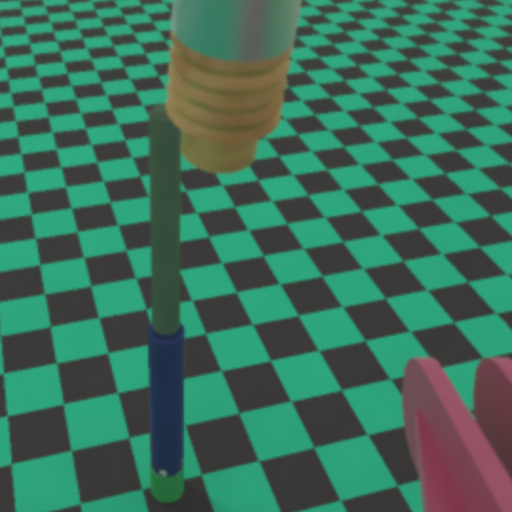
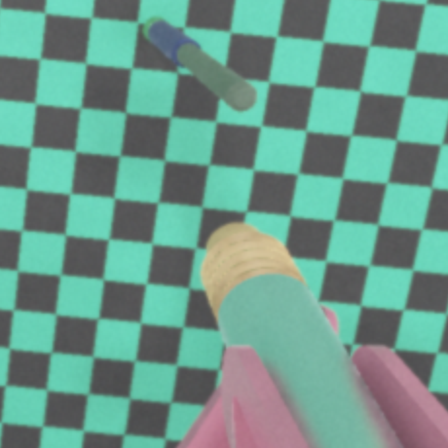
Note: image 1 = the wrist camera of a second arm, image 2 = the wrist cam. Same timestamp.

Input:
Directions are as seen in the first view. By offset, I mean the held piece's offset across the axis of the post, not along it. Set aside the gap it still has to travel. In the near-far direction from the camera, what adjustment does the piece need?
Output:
Move it farther from the camera.
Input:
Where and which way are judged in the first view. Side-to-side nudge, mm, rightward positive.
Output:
-9.4 mm
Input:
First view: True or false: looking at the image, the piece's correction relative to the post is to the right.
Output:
False
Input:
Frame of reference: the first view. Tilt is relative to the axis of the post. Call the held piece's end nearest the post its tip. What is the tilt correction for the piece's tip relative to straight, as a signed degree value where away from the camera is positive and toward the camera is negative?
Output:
-8°
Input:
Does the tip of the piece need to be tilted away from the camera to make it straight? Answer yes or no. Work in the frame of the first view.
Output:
no
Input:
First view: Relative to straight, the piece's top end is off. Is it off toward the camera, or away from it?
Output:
toward
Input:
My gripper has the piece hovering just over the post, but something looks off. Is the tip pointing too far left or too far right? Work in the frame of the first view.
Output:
Too far left.
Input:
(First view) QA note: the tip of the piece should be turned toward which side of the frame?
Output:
Right
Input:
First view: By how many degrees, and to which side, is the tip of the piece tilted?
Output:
4° to the left
